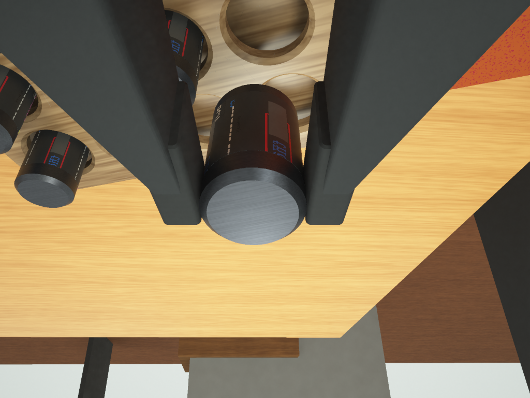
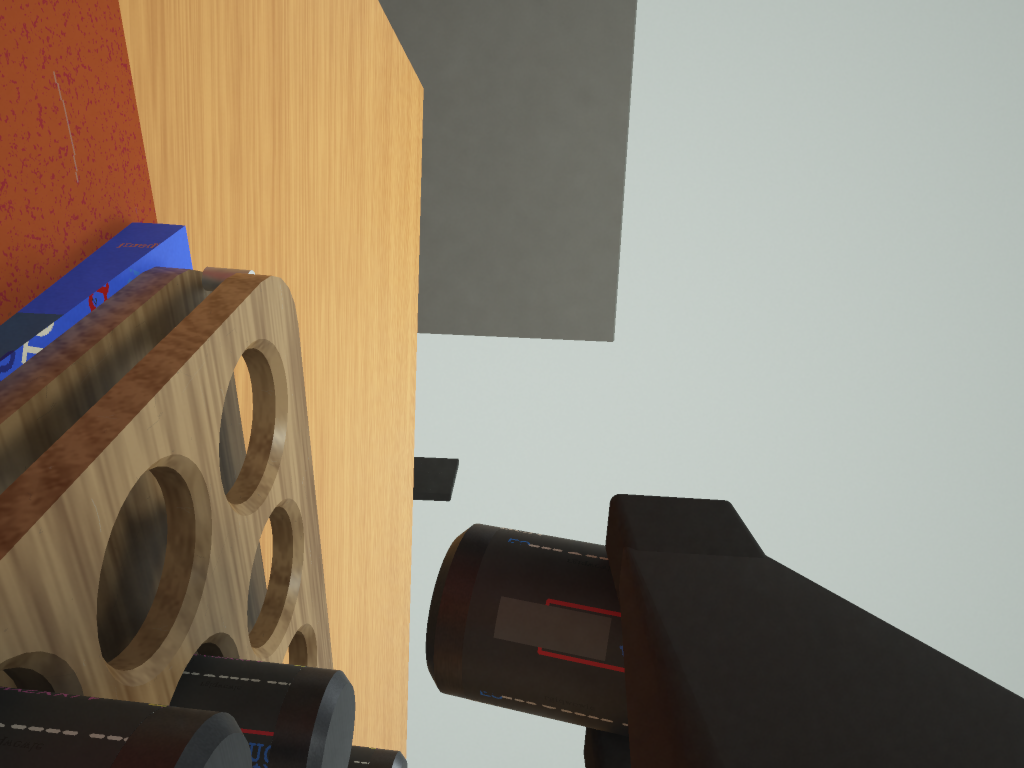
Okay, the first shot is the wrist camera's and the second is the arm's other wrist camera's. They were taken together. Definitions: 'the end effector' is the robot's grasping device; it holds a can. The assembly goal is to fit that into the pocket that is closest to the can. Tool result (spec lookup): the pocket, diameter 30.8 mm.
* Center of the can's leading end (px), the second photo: (451, 604)
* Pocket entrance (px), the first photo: (267, 25)
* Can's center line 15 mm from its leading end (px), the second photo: (544, 622)
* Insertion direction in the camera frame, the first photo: [0.00, -0.82, 0.58]
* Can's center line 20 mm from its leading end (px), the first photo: (254, 159)
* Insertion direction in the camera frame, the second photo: [-0.99, -0.09, 0.06]
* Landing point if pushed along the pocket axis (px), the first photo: (257, 35)
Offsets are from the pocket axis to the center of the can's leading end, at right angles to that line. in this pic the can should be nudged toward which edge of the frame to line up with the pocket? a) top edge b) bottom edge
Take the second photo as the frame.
a
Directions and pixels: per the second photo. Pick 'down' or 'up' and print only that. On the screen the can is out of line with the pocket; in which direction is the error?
down
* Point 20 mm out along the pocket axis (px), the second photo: (289, 580)
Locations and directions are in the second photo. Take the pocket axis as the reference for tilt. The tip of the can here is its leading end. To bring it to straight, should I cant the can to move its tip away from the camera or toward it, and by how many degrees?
Tip toward the camera, 9°
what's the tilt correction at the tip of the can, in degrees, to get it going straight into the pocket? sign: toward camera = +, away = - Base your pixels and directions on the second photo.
+9°
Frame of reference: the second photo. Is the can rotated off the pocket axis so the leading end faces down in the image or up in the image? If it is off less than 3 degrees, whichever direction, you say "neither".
Up
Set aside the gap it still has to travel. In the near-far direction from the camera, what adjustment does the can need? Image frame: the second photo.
Move it nearer the camera.
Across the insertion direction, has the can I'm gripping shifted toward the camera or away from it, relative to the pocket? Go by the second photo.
It has shifted away from the camera.
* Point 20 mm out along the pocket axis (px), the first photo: (267, 59)
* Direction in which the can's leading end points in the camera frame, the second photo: [-0.96, -0.13, 0.24]
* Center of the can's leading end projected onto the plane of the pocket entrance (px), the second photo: (176, 575)
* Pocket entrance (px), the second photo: (162, 567)
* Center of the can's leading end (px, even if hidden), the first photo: (255, 119)
